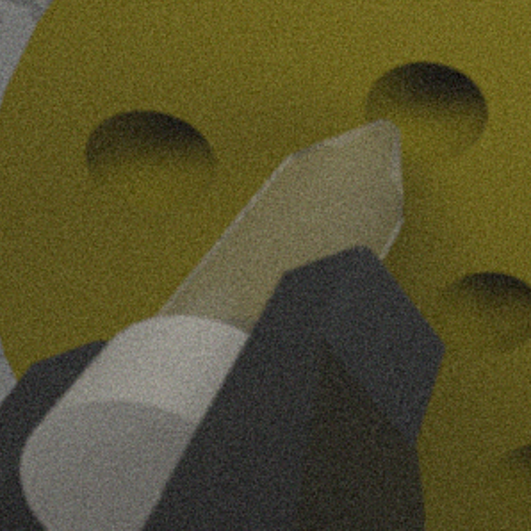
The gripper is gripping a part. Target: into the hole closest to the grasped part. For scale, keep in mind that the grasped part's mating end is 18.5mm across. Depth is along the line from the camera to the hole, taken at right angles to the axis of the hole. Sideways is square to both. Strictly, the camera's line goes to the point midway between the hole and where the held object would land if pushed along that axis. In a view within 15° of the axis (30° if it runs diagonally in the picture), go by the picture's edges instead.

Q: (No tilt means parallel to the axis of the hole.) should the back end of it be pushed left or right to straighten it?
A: right
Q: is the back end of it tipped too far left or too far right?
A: left
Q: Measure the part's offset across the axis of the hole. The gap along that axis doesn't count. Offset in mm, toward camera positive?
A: 1.0 mm
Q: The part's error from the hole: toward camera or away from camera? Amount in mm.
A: Toward camera, 1.0 mm.
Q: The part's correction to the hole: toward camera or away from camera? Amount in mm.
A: Away from camera, 1.0 mm.
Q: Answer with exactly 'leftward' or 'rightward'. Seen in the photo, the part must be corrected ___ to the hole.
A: rightward
